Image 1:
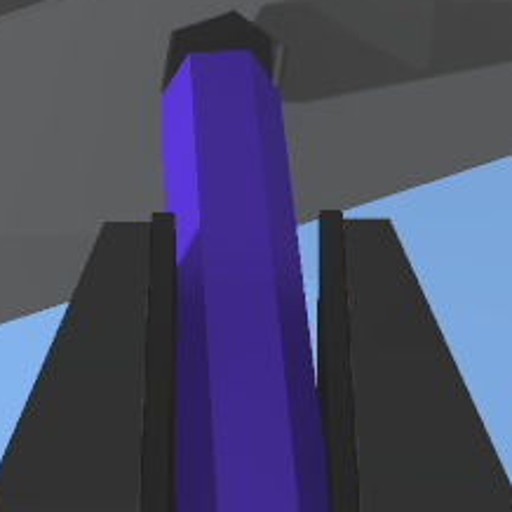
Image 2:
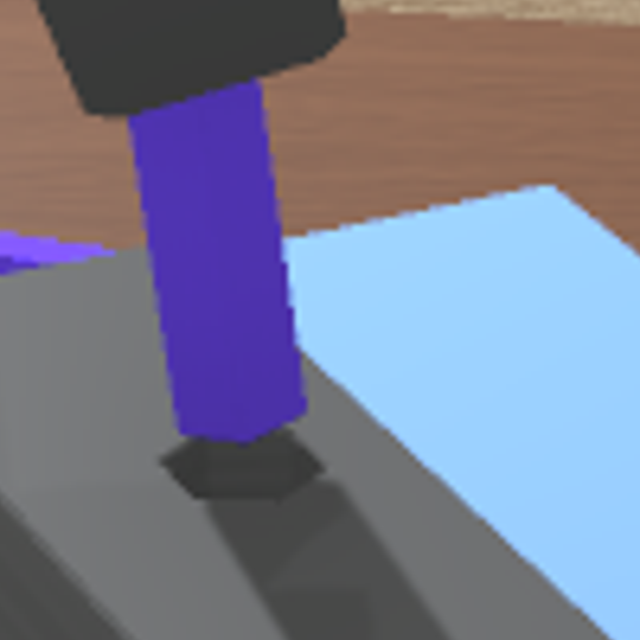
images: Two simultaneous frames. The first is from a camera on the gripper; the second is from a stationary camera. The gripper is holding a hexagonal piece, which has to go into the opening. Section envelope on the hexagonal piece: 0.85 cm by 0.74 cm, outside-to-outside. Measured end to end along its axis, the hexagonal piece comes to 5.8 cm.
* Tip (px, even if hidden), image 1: (219, 91)
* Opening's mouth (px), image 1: (224, 70)
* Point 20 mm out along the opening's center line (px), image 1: (223, 205)
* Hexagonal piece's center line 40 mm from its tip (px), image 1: (252, 492)
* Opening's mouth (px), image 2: (243, 463)
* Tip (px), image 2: (240, 412)
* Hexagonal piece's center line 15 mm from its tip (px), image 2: (205, 180)
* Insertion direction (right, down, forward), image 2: [-0.01, 0.93, 0.38]
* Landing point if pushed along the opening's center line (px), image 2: (240, 460)
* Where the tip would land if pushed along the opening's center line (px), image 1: (220, 72)

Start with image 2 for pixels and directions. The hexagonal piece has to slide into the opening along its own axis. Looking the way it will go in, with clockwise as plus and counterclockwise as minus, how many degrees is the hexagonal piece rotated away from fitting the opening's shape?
+19°

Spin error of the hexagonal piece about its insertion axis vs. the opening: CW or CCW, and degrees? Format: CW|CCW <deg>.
CW 19

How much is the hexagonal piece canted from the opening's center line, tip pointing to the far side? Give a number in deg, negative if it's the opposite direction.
3

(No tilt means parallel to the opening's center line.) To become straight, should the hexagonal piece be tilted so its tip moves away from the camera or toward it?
It should be tilted so its tip moves toward the camera.

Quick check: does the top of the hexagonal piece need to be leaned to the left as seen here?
No.

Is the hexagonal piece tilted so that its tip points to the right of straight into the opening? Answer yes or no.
yes

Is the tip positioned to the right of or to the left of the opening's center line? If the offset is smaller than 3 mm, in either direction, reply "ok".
ok

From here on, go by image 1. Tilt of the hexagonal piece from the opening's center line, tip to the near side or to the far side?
Near side

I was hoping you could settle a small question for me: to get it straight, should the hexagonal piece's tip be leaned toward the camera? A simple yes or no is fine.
No
